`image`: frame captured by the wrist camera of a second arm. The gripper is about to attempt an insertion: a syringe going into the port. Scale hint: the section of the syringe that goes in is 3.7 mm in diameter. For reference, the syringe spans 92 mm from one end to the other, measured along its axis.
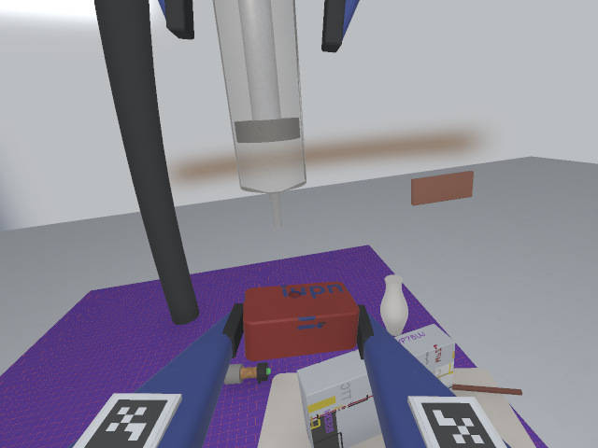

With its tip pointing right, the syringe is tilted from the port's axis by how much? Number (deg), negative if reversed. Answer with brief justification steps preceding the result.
Tip at [278, 226]
50 mm back along its center line: [261, 70]
If it were straight, that would be at [276, 71]
The difference has a component of 14.8 px left
At about 3.35 px/mm, that's 14.8 / 3.35 = 4.4 mm
Its tail end leans asin(4.4 / 50) = 5° that way, so its tip points right
So: 5
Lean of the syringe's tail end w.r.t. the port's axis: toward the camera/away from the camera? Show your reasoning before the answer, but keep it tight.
Tip at [278, 226]
50 mm back along its center line: [261, 70]
If it were straight, that would be at [276, 71]
The difference has a component of 1.0 px toward the camera
At about 0.61 px/mm, that's 1.0 / 0.61 = 1.6 mm
Its tail end leans asin(1.6 / 50) = 2° that way, so its tip points away from the camera
So: toward
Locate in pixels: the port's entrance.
[294, 294]
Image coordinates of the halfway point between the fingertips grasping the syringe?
[257, 41]
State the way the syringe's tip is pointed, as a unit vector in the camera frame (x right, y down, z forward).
[0.06, 0.93, 0.35]
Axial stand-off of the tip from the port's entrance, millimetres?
28.7 mm
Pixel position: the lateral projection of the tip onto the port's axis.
[295, 225]
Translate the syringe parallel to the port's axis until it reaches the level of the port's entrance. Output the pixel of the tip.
[278, 295]
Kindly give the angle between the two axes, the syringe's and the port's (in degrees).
5 deg
